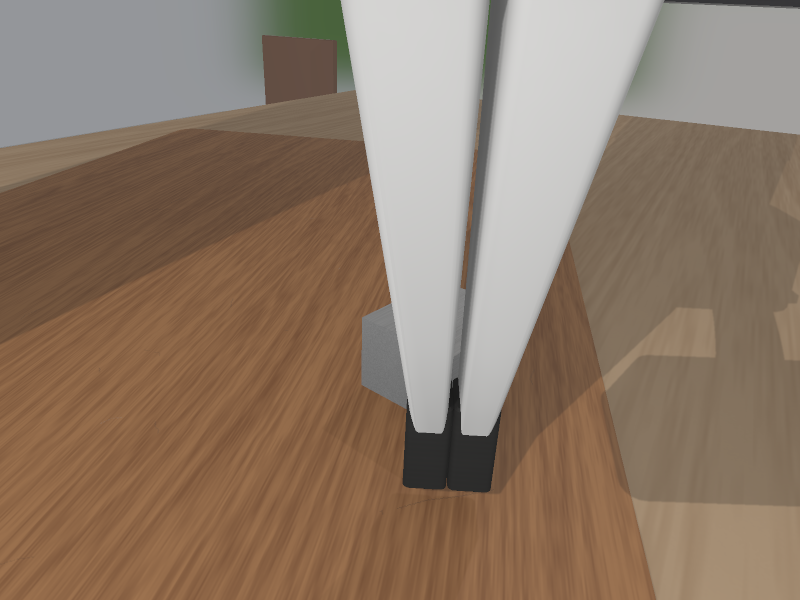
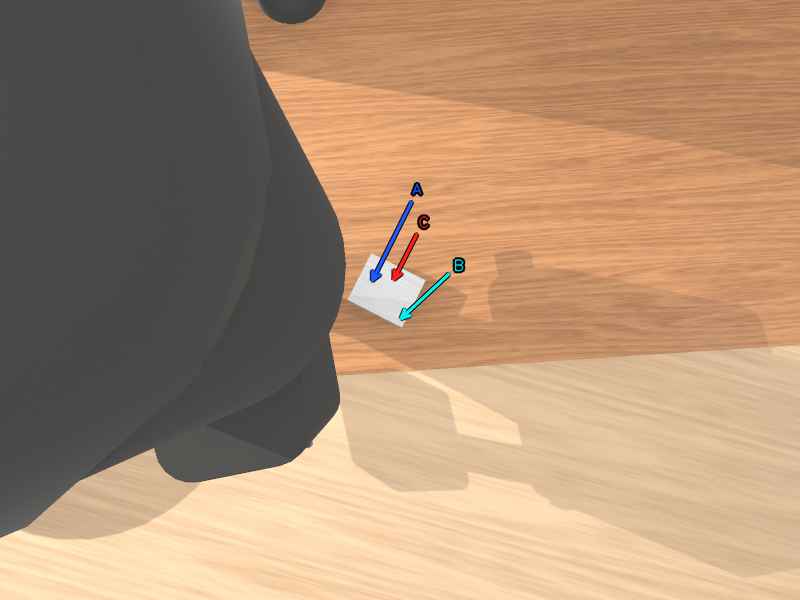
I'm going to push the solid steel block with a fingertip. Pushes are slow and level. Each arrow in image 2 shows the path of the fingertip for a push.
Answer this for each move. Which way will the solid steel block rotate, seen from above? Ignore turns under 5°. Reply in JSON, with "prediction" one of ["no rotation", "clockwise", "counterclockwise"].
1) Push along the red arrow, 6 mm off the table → {"prediction": "no rotation"}
